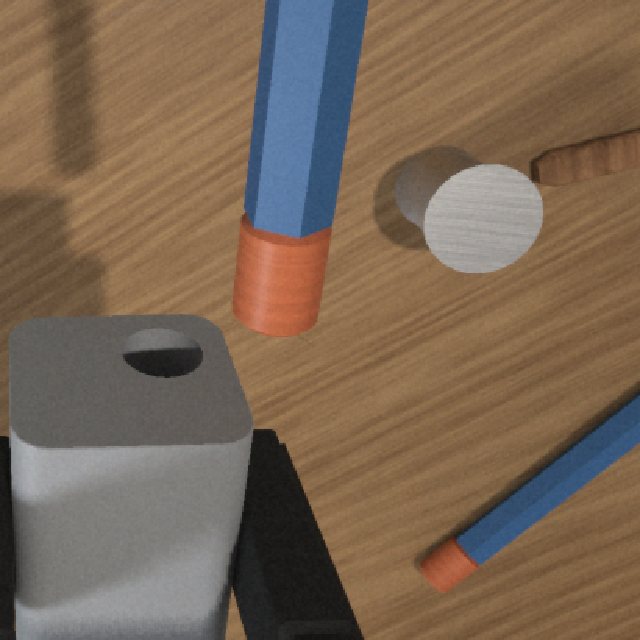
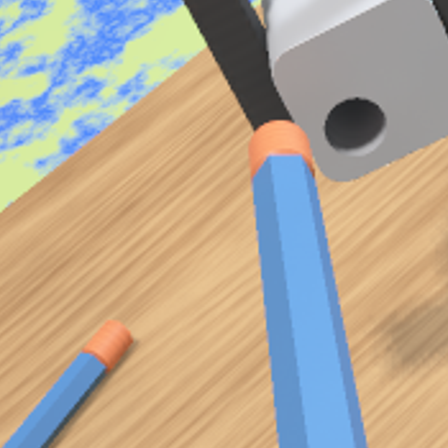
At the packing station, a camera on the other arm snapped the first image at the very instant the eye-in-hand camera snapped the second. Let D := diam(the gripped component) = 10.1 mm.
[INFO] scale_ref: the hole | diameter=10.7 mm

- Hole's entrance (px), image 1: x=162, y=352
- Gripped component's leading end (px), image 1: x=273, y=317
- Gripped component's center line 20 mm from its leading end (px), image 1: x=293, y=168
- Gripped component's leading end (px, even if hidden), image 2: x=278, y=147
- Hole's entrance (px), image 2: x=355, y=127
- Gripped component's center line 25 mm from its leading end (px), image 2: x=288, y=210
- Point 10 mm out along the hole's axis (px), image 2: x=361, y=149
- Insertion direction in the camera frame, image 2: [0.00, -0.46, 0.89]
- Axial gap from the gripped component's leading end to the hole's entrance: 9.8 mm
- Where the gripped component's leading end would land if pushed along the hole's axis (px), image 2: x=275, y=125
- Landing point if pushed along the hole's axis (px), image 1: x=264, y=381
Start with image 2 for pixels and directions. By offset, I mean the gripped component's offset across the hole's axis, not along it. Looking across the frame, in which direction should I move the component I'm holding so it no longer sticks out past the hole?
To the right.
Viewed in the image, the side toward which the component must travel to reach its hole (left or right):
Right
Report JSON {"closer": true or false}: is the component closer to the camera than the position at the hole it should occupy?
{"closer": true}
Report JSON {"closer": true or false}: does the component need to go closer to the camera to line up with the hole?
{"closer": false}
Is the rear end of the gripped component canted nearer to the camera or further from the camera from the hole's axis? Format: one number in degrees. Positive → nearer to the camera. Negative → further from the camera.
0
